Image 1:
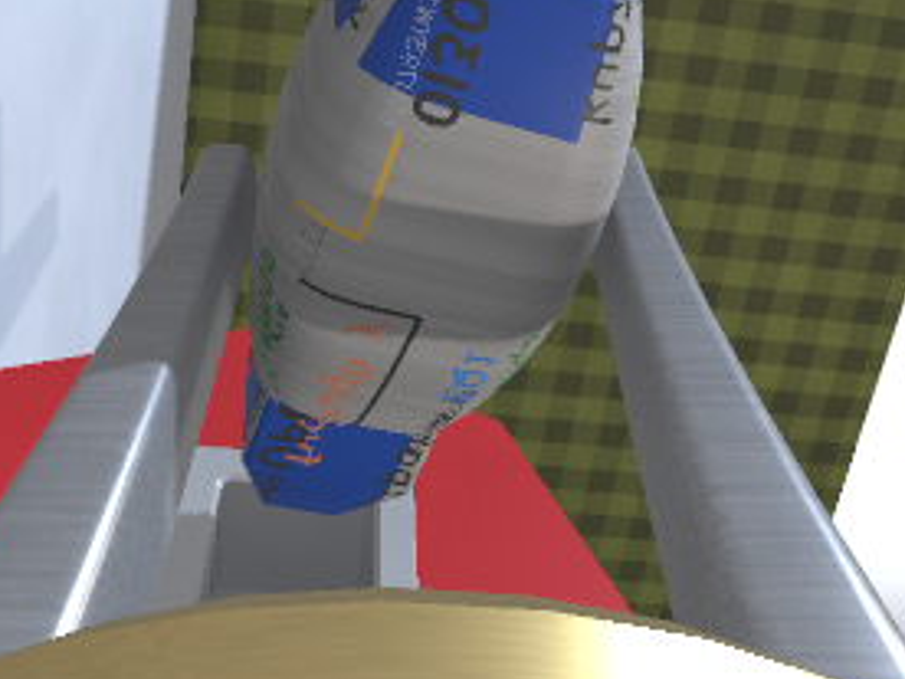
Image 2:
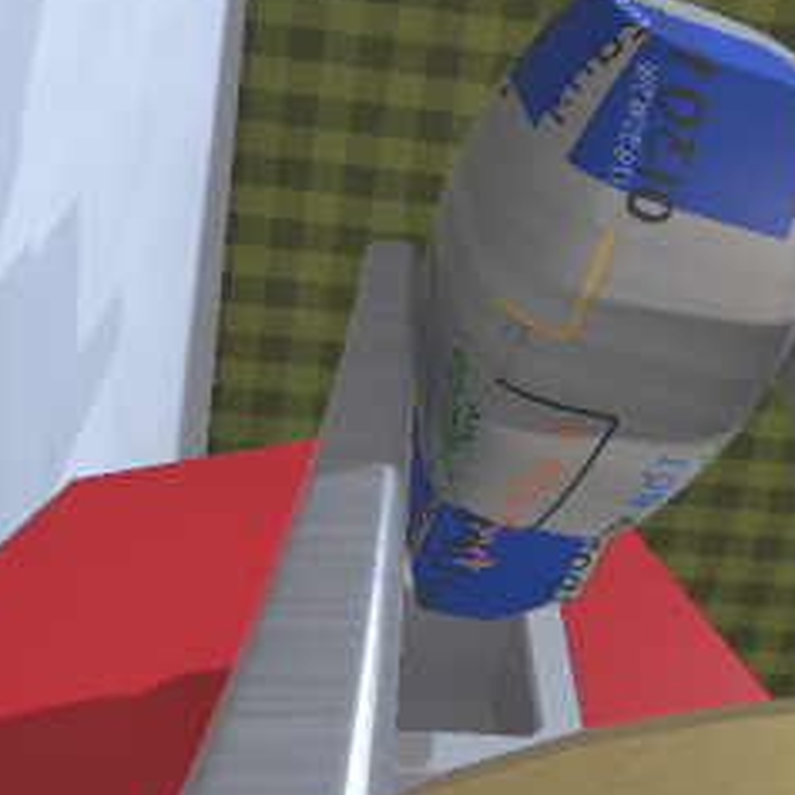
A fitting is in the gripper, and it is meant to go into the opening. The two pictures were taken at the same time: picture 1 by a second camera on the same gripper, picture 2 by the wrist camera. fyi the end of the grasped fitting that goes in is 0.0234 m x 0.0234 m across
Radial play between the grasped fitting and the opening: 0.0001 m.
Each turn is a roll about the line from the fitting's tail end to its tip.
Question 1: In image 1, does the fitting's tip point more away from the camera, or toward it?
Away

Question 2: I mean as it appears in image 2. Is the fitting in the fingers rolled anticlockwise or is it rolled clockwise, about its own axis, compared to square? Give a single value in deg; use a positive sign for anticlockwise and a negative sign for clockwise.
+7.3
